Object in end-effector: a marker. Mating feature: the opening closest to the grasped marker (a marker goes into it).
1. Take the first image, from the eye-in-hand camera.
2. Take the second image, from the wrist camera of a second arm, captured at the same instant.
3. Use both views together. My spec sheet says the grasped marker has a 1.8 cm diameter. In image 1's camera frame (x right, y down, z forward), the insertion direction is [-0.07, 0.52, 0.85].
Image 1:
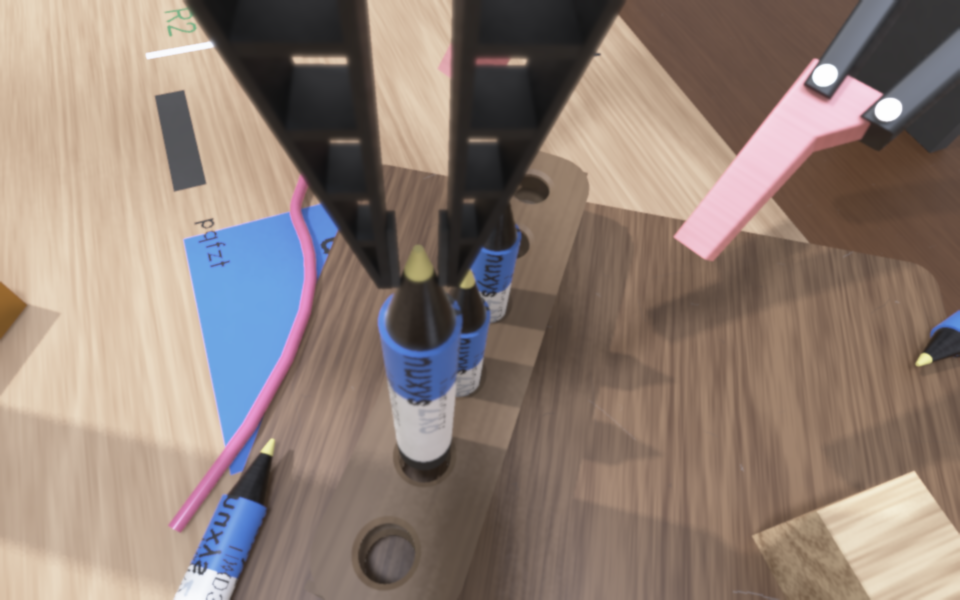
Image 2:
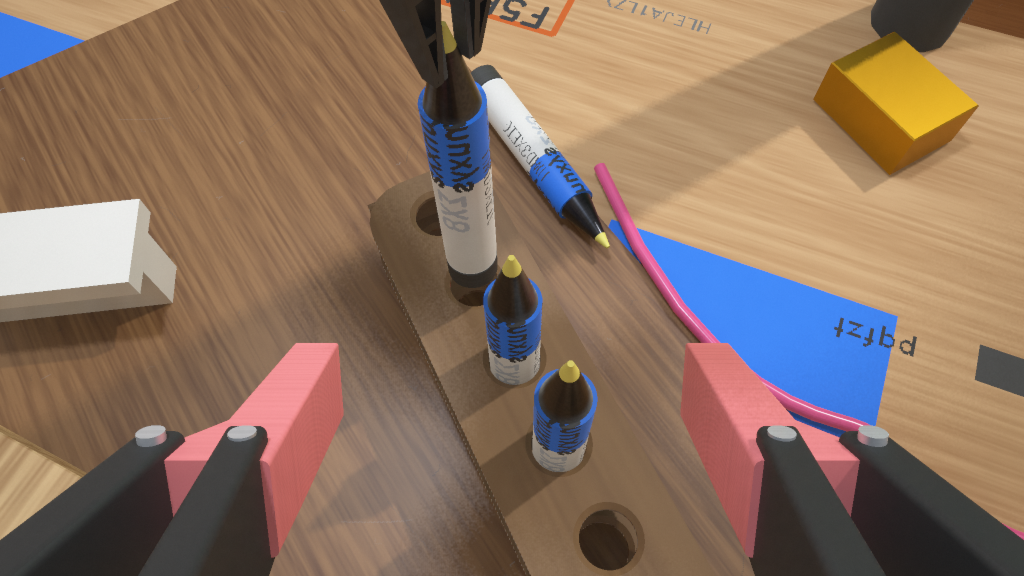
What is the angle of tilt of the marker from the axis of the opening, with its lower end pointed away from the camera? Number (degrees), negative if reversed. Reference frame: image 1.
0.0
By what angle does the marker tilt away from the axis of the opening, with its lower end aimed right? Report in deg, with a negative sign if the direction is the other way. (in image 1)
0.0
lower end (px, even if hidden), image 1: [424, 444]
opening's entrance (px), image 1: [424, 454]
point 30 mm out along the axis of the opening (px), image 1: [423, 427]
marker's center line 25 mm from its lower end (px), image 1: [423, 419]
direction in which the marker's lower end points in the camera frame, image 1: [-0.07, 0.52, 0.85]
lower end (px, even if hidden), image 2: [473, 267]
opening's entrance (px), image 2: [474, 282]
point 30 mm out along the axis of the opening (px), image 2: [469, 241]
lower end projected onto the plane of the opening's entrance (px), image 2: [475, 282]
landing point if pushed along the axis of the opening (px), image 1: [424, 454]
